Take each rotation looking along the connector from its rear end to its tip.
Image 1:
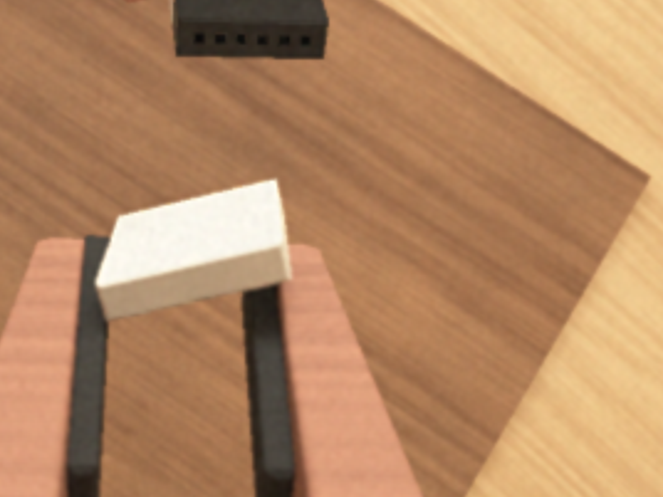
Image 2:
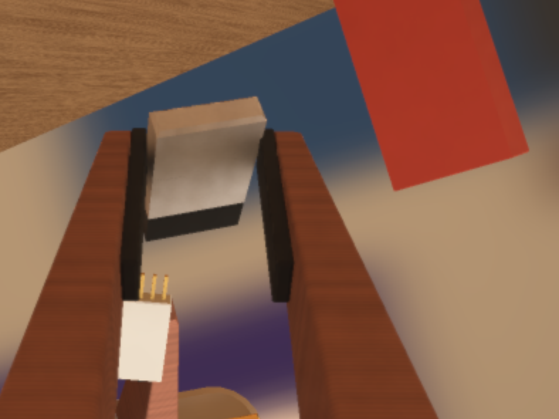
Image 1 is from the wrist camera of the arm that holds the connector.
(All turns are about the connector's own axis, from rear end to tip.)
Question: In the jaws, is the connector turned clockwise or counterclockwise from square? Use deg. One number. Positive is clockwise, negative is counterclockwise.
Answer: -16.0
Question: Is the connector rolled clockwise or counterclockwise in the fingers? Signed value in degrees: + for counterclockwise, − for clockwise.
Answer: +16.0
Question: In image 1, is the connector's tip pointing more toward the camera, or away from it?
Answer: Away
